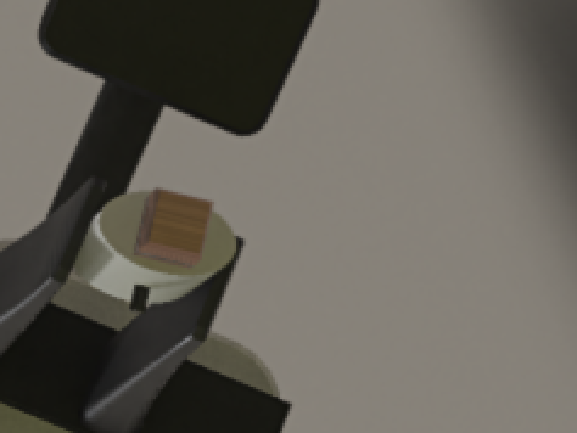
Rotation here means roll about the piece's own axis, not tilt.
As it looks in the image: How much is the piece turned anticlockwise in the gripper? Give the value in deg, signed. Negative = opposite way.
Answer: 9
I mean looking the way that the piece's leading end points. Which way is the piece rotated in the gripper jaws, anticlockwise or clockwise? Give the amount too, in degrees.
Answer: 9° clockwise
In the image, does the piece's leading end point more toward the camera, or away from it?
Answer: toward
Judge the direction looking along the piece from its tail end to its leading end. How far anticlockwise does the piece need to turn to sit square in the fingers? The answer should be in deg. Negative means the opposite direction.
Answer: 9
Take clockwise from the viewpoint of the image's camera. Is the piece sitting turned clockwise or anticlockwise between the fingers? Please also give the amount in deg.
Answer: 9° anticlockwise
